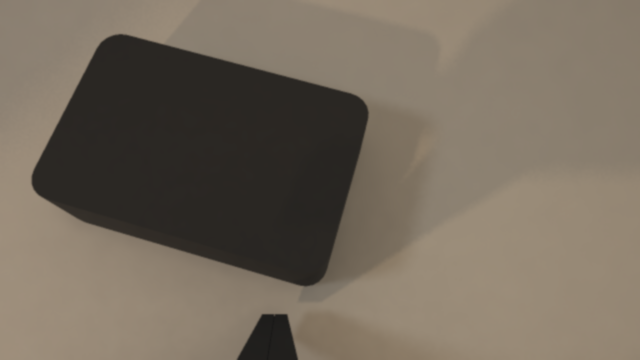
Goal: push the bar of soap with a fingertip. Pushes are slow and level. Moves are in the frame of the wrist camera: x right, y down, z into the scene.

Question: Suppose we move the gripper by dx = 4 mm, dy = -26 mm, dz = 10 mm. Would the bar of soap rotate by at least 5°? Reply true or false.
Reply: true

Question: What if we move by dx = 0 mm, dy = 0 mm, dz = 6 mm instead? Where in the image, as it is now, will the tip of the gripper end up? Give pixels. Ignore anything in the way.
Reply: (277, 320)
